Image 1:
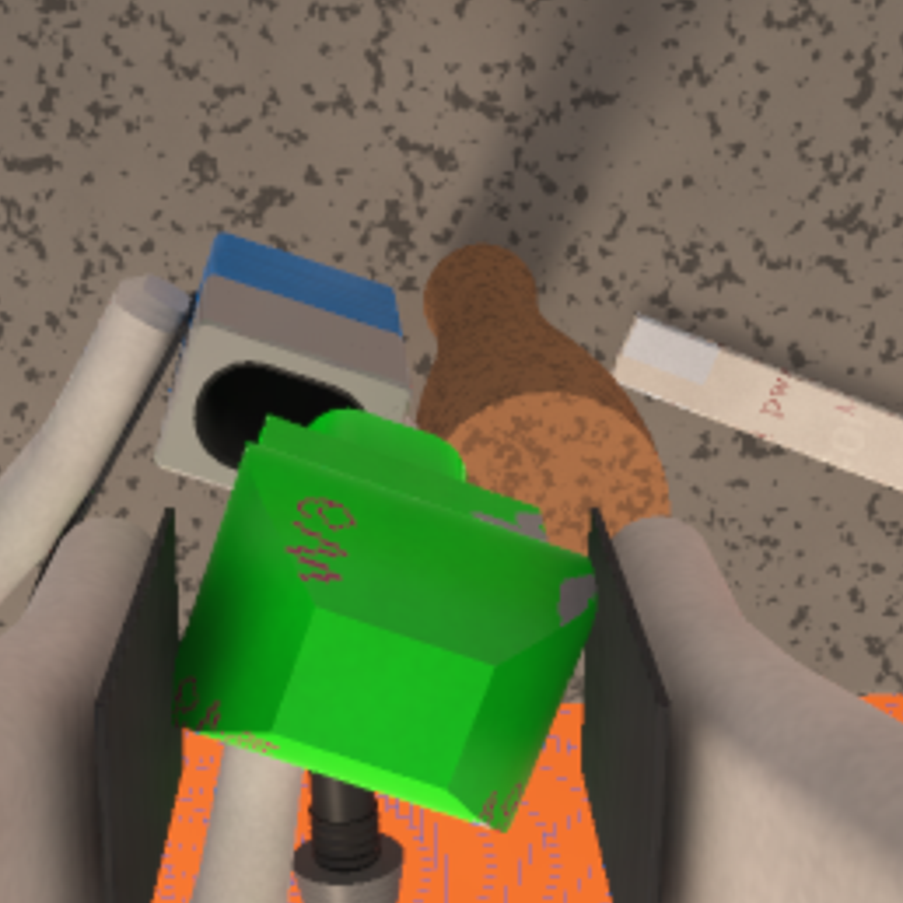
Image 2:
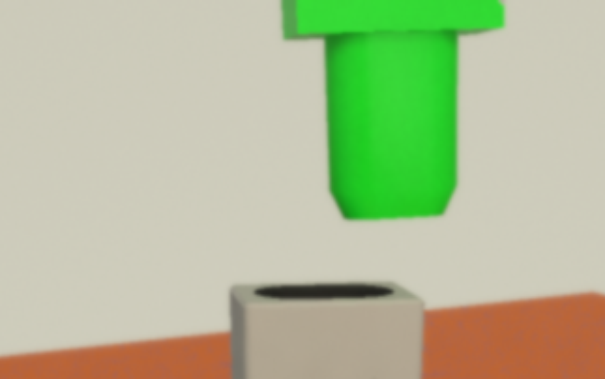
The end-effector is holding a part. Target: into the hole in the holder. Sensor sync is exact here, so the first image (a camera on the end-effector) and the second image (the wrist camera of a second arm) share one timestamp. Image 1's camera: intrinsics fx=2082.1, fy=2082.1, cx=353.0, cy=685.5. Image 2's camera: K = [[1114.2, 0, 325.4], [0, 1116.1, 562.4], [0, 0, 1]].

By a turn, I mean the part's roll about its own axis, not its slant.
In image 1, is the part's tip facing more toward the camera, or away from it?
Away
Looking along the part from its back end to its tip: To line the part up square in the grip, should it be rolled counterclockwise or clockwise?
Counterclockwise
